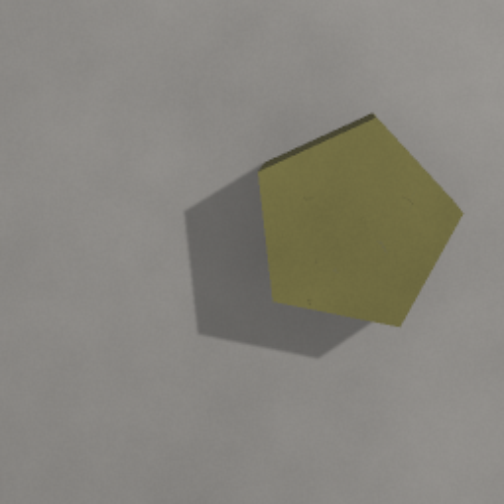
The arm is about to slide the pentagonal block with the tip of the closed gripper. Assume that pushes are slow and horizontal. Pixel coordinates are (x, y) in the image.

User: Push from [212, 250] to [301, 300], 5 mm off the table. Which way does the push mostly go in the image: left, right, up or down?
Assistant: right

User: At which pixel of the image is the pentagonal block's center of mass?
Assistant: [353, 219]

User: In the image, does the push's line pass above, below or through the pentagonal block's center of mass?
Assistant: Below it

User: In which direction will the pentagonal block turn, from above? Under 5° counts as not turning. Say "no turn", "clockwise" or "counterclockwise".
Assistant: counterclockwise
